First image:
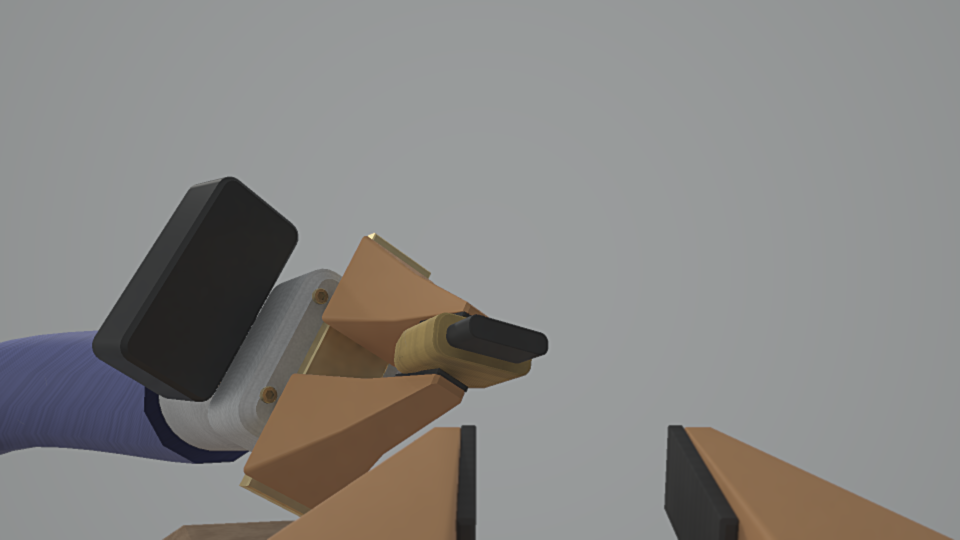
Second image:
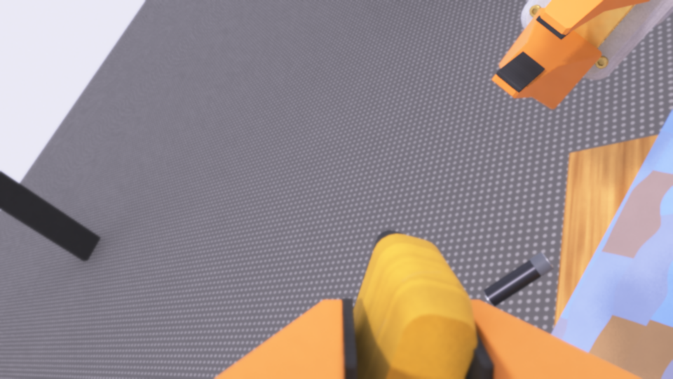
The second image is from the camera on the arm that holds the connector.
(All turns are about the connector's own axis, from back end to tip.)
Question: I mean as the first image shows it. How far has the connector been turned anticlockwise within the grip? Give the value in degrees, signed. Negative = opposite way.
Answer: +17

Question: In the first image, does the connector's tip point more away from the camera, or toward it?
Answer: Toward

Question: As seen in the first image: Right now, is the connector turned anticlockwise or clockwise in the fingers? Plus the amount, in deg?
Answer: 17° anticlockwise

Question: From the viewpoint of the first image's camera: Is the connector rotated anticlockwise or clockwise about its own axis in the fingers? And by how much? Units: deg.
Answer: 17° anticlockwise
